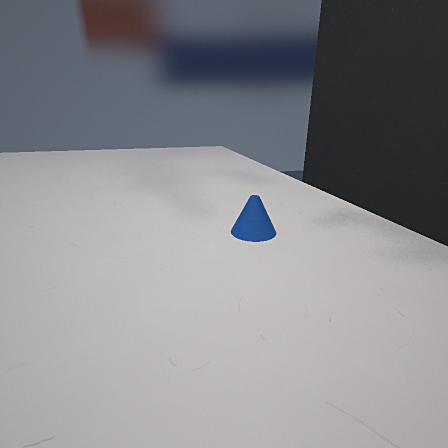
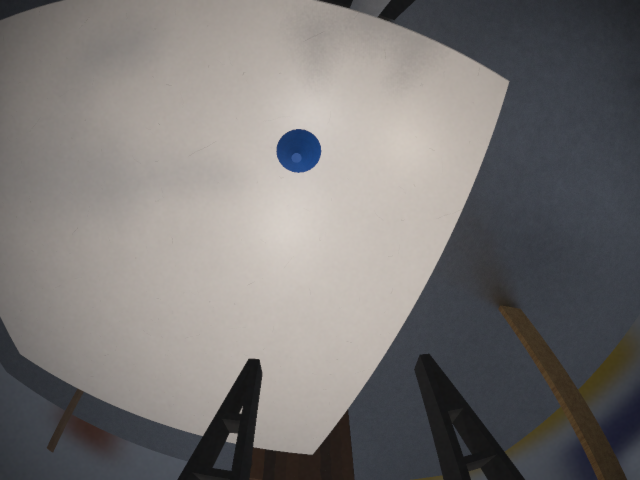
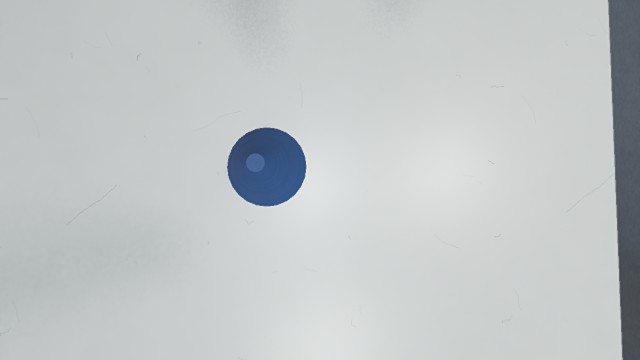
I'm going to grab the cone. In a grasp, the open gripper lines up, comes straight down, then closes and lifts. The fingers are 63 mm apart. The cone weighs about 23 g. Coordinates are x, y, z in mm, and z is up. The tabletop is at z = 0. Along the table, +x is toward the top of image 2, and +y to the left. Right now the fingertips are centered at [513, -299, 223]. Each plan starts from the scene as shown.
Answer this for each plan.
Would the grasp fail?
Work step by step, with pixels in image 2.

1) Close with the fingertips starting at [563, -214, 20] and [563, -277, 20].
Open fingertips: [236, 150] and [301, 148]
Their height above the table: 20 mm
Way in: a finger hits the cone at [301, 156].
Answer: Yes.

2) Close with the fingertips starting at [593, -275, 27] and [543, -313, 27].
Open fingertips: [297, 117] and [338, 170]
Their height above the table: 27 mm
Way in: clear.
Between the pads: nothing. They close 8 mm to the side of it.
Answer: Yes.
